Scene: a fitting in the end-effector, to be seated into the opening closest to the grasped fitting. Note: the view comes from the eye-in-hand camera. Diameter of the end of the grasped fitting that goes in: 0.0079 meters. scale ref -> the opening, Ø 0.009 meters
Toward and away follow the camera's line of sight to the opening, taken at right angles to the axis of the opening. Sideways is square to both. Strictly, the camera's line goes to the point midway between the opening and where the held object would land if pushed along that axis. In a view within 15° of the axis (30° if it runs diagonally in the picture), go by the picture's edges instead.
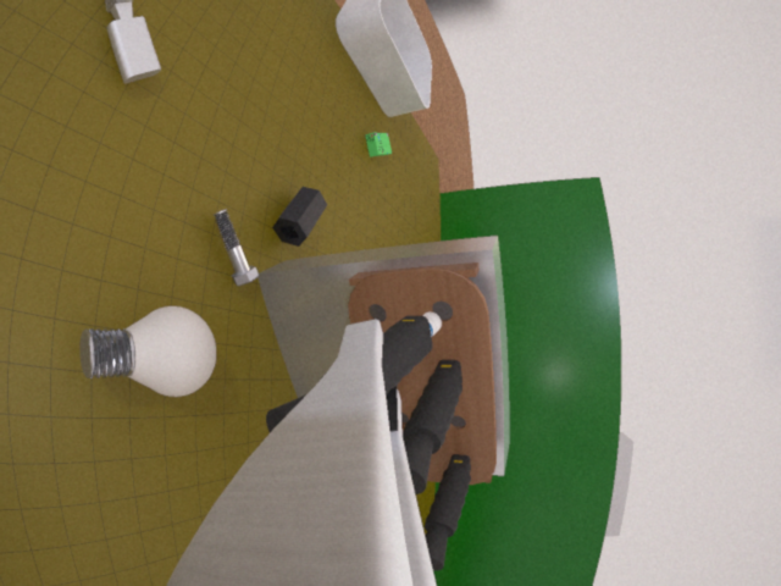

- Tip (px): [431, 321]
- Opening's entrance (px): [441, 311]
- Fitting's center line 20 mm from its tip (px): [406, 343]
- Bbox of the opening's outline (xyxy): [431, 301, 452, 321]
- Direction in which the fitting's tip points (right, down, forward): [0.50, -0.27, 0.82]
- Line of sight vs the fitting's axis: 32°
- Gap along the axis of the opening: 12.3 mm
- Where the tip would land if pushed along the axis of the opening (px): [439, 308]
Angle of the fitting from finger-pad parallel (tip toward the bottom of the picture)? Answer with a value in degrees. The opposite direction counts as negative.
7
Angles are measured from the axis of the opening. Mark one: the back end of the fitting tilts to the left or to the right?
left
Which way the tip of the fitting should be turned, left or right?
It should be turned to the left.
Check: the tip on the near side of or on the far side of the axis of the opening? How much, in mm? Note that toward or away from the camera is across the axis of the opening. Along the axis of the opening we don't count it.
0.6 mm to the near side
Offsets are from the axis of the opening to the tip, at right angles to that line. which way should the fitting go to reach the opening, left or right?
right
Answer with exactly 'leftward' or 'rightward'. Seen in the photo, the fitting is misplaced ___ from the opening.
leftward
